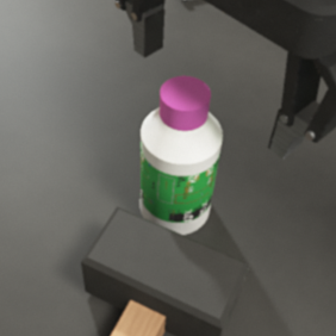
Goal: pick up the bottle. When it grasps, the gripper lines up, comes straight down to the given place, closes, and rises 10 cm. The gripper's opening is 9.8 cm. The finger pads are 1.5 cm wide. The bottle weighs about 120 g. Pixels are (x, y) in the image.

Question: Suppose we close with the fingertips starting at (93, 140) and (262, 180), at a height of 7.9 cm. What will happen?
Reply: It slips out as the fingers close.
